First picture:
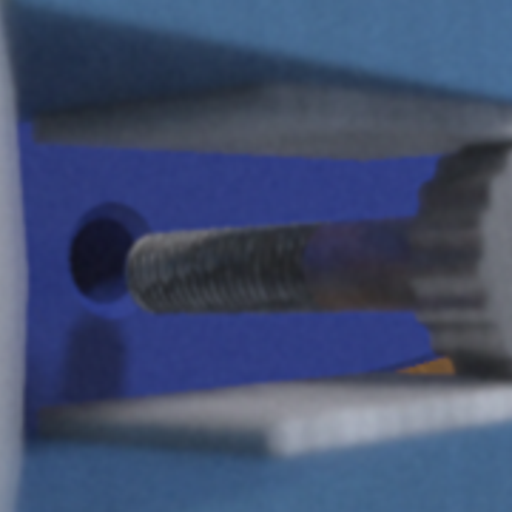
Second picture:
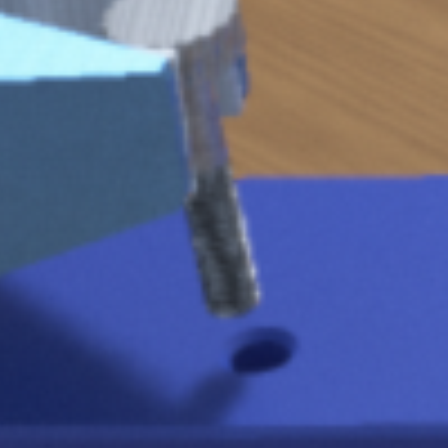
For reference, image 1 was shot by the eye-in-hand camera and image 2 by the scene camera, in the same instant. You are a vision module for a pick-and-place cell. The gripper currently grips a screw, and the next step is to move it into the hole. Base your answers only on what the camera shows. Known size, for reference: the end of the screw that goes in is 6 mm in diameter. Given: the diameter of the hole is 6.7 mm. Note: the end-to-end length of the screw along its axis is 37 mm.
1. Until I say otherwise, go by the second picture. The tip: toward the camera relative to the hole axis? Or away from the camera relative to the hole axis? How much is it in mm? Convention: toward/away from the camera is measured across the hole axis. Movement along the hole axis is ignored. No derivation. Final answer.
0 mm
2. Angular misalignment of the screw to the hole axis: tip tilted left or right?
right
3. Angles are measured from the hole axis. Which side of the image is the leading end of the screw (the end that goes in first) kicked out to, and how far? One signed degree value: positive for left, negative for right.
-2°
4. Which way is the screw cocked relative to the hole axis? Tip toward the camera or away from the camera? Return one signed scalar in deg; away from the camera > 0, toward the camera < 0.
-1
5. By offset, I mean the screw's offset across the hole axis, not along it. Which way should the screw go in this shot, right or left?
It should go right.
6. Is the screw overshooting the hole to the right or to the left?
left
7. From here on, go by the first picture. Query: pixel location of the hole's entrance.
[113, 260]
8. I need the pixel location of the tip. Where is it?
[155, 273]
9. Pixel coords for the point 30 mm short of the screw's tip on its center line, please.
[469, 261]
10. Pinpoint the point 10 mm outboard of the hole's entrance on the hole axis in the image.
[201, 256]
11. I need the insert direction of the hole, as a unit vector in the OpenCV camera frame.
[-0.75, 0.04, 0.65]
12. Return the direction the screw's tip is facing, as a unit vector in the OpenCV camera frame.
[-0.73, 0.05, 0.68]
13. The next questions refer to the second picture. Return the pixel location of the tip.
[233, 304]
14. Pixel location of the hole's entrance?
[258, 350]
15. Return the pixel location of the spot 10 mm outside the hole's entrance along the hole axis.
[244, 273]
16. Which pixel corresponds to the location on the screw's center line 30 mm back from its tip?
[181, 67]
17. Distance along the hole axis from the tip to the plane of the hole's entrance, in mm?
7 mm
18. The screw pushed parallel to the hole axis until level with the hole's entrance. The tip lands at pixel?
[242, 355]
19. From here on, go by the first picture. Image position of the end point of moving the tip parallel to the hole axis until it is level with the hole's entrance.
[98, 275]
